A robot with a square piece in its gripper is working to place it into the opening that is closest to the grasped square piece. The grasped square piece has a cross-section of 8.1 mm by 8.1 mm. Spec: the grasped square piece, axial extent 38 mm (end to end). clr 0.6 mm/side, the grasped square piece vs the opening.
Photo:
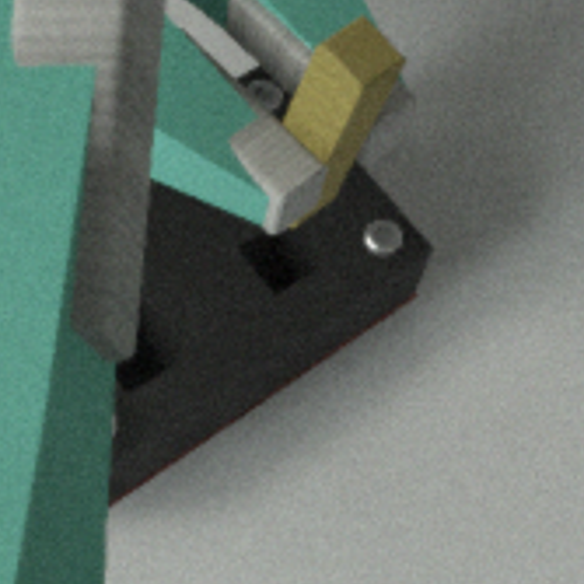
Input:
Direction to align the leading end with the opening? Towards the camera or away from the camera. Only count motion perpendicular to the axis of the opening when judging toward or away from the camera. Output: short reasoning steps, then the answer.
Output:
Leading end at (293, 194), opening at (281, 255)
Gap along the axis ≈ 14.0 mm
Pushed straight in, it lands at (279, 243)
Its miss has a component of 11.1 px away from the camera
Scale that way ≈ 6.11 px/mm
Offset = 11.1 / 6.11 = 1.8 mm
Answer: Towards
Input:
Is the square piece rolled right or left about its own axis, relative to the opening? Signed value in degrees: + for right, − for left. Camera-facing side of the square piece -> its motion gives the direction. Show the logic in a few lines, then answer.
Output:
Across its leading end, its midline runs from (276, 176) to (309, 212)
Matched to the opening, that would run from (278, 175) to (308, 214)
So it's rolled about 5° right
Answer: 5
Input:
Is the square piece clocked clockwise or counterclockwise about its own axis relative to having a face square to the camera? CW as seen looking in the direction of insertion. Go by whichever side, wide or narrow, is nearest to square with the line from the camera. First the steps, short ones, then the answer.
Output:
Across its leading end, its midline runs from (276, 176) to (309, 212)
Square to the camera, that would run from (270, 183) to (316, 205)
So it's rolled about 25° clockwise
Answer: Clockwise
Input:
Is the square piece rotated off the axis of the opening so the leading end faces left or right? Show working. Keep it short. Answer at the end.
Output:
Leading end at (293, 194)
30 mm back along its center line: (346, 85)
If it were straight, that would be at (327, 75)
The difference has a component of 21.2 px right
At about 7.94 px/mm, that's 21.2 / 7.94 = 2.7 mm
Its tail end leans asin(2.7 / 30) = 5° that way, so its leading end points left
Answer: Left
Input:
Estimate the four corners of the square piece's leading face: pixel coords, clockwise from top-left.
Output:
(257, 189), (294, 163), (328, 199), (291, 226)
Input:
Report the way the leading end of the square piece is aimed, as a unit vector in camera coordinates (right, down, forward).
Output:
[-0.34, 0.55, 0.76]
